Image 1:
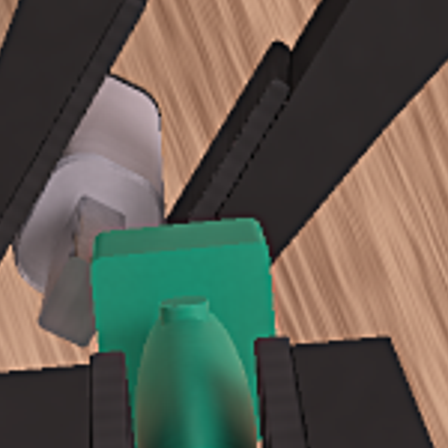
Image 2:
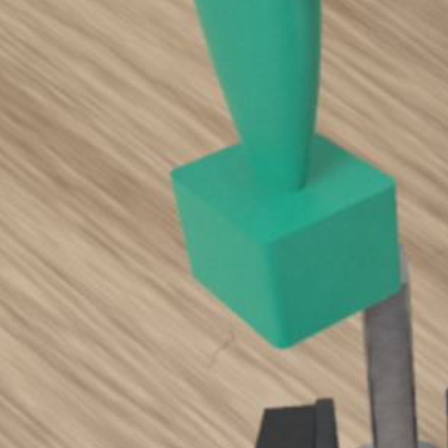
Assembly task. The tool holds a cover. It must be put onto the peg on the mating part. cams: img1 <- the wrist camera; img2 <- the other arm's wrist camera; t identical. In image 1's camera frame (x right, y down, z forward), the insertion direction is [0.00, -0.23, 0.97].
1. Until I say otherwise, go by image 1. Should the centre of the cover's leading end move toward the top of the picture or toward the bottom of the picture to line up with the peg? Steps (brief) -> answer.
Leading end at [184, 317], peg at [78, 302]
Gap along the axis ≈ 1.1 mm
Pushed straight on, it lands at [184, 314]
Its miss has a component of 12.1 px toward the bottom of the picture
Scale that way ≈ 11.95 px/mm
Offset = 12.1 / 11.95 = 1.0 mm
=> up

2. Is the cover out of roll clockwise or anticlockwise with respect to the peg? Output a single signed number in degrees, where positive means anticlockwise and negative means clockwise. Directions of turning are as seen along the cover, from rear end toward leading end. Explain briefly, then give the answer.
Across its leading end, its midline runs from [101, 325] to [267, 309]
Matched to the peg, that would run from [110, 280] to [258, 353]
So it's rolled about 33° anticlockwise
=> 33
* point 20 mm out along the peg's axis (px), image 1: [70, 362]
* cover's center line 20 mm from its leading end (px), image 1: [190, 380]
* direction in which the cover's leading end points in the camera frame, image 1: [-0.01, -0.23, 0.97]
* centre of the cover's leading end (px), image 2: [295, 282]
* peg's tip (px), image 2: [381, 264]
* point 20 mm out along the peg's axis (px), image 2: [367, 60]
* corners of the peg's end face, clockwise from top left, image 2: [354, 247], [402, 242], [410, 282], [359, 287]
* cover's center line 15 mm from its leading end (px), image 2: [273, 132]
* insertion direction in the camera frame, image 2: [0.08, 0.75, 0.66]
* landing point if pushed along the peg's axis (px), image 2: [296, 292]
